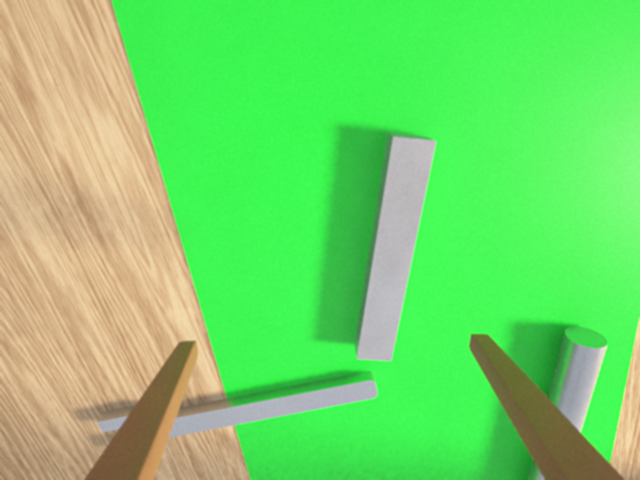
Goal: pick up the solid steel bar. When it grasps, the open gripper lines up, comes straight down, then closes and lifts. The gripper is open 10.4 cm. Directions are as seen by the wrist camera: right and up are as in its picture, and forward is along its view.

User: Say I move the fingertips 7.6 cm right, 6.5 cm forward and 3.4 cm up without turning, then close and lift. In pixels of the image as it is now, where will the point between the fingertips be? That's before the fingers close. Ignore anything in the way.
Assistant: [471, 251]

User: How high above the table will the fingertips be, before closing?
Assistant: 0.2 cm

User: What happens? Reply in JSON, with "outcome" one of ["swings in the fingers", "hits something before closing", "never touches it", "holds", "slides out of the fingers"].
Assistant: {"outcome": "hits something before closing"}

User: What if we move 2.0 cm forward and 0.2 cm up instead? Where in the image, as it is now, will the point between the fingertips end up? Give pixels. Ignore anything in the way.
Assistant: [333, 326]

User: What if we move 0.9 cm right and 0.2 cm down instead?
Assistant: [358, 349]

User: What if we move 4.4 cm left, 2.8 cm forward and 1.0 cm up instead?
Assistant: [233, 305]

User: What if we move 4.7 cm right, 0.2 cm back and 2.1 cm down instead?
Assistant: [459, 400]

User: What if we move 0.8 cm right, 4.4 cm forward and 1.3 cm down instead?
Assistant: [347, 347]

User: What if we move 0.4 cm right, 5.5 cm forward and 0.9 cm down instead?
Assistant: [338, 333]

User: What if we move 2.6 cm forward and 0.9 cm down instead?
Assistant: [332, 349]

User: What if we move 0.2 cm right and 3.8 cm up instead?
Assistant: [339, 244]
